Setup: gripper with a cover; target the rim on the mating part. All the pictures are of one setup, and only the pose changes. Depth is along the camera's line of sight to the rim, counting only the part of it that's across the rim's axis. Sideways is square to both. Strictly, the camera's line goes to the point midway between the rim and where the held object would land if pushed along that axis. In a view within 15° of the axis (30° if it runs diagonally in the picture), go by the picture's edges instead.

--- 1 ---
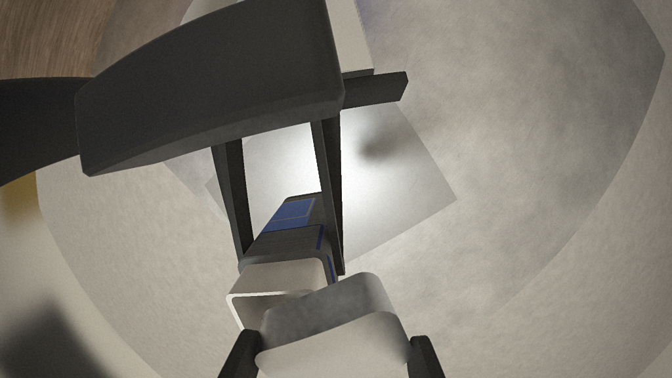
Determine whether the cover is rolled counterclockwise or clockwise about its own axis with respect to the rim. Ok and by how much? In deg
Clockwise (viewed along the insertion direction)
counterclockwise, 14.0°

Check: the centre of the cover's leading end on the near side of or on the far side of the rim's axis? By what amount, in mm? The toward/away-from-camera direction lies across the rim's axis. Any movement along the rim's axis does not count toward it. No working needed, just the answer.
near side, 7.6 mm

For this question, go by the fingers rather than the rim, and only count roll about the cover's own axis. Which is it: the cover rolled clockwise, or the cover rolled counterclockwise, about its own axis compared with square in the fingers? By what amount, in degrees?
counterclockwise, 26.0°

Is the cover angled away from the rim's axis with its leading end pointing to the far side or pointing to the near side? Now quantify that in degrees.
far side, 2.0°

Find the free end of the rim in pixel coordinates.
(275, 315)

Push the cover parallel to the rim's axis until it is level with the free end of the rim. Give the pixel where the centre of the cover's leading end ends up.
(331, 310)

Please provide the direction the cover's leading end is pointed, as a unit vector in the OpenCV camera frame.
[-0.11, -0.23, 0.97]

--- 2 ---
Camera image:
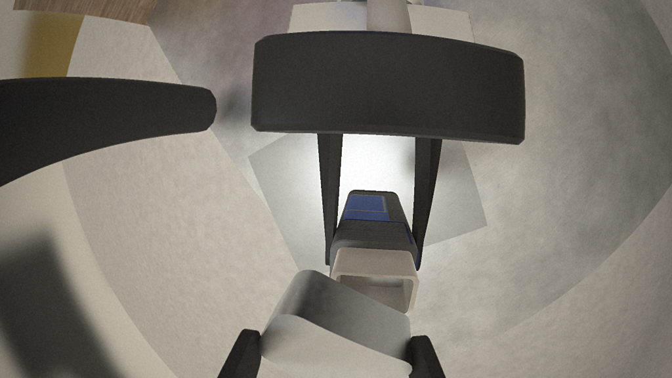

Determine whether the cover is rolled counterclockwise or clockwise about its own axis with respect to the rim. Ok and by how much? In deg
clockwise, 27.7°

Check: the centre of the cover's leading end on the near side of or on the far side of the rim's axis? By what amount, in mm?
near side, 5.0 mm

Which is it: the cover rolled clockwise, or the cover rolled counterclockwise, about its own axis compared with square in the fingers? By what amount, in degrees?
clockwise, 27.0°

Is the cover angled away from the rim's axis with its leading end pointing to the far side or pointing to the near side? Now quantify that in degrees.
near side, 5.3°

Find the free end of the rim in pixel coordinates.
(373, 296)

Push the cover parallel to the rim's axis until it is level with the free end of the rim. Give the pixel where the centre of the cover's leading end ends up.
(347, 284)

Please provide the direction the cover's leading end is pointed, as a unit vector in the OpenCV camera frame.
[0.17, -0.32, 0.93]

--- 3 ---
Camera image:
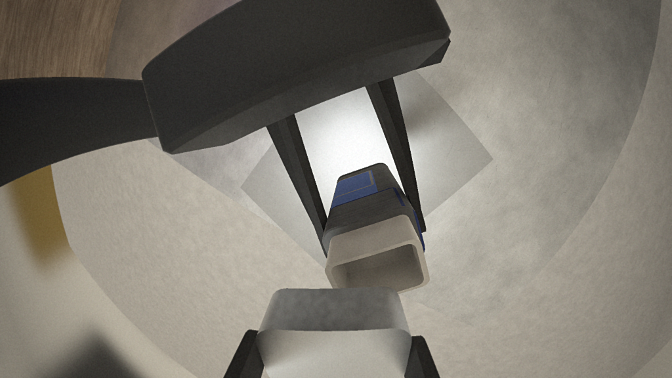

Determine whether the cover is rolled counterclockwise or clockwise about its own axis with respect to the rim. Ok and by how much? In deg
clockwise, 17.9°

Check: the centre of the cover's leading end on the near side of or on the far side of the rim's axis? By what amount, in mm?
far side, 7.7 mm

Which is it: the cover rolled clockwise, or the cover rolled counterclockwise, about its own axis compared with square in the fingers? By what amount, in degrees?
counterclockwise, 4.2°

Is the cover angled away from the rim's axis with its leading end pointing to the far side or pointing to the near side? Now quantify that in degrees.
far side, 2.5°

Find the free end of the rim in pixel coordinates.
(378, 276)

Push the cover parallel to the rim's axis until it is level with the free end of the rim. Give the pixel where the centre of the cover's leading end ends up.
(338, 294)

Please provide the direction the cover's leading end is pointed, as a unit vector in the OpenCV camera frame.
[0.02, -0.24, 0.97]

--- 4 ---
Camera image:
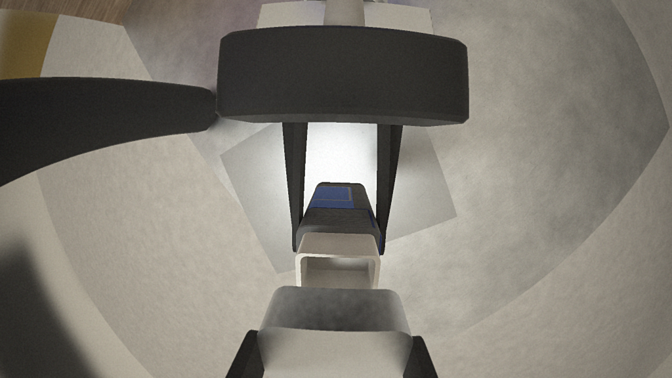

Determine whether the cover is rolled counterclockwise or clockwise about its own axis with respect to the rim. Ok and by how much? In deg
0.0°

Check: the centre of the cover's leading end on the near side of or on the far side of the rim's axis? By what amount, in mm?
0.0 mm

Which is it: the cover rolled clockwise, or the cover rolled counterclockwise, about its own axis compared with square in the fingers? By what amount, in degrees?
0.0°

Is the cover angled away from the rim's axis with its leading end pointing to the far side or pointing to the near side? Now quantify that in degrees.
0.0°

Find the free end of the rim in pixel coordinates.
(337, 277)

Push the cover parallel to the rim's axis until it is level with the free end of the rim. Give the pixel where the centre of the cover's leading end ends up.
(337, 277)

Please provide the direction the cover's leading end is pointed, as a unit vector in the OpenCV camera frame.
[0.02, -0.24, 0.97]

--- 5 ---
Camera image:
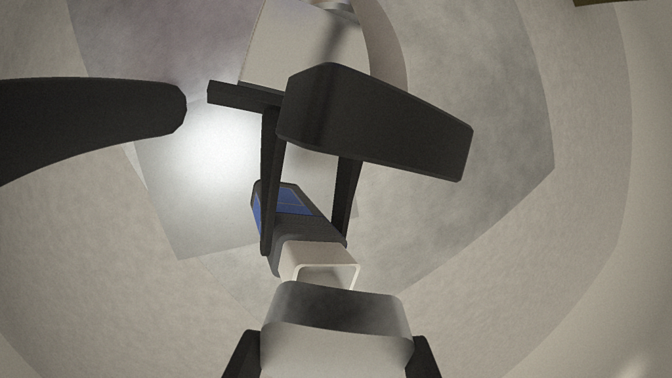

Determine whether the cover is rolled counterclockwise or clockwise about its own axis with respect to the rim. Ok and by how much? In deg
counterclockwise, 5.1°

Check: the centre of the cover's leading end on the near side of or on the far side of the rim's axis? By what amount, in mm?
near side, 18.2 mm

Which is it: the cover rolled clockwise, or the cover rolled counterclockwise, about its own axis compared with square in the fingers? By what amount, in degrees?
clockwise, 8.7°

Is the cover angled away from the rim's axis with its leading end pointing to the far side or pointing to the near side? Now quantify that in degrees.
far side, 16.1°

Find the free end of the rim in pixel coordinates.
(325, 282)

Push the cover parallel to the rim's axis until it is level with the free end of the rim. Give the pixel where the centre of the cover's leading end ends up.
(301, 260)

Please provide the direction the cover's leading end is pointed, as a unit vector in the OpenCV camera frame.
[0.02, -0.24, 0.97]
